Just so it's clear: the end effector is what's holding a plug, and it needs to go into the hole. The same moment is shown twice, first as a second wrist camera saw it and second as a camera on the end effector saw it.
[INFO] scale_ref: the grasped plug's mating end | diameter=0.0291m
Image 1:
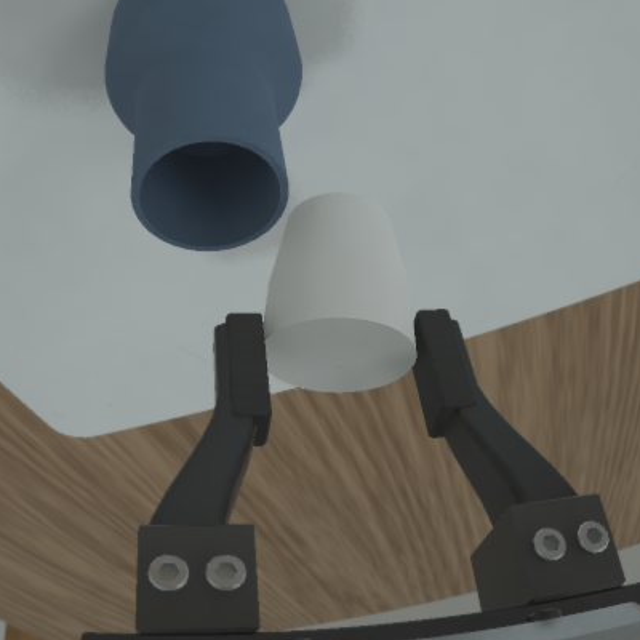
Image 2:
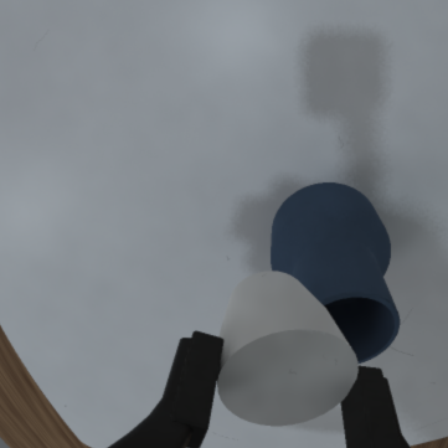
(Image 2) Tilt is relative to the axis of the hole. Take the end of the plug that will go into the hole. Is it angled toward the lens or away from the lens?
Away from the lens
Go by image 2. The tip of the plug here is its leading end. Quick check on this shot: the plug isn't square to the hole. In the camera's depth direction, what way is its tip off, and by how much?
Away from the camera, 4°
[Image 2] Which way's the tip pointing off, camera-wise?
Away from the camera.
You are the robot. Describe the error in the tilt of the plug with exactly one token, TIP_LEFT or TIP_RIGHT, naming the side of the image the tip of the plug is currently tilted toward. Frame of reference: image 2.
TIP_LEFT
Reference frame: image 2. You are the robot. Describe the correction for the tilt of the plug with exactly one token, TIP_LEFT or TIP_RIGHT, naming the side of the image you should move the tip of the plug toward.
TIP_RIGHT
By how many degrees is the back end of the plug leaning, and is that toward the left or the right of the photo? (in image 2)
10°, toward the right.
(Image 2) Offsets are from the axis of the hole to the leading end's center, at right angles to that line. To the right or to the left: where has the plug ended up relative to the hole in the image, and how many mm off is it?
To the left, 23.2 mm
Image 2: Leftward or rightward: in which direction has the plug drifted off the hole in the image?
Leftward
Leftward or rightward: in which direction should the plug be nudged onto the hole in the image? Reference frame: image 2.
Rightward
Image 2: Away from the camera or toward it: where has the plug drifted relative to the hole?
Toward it
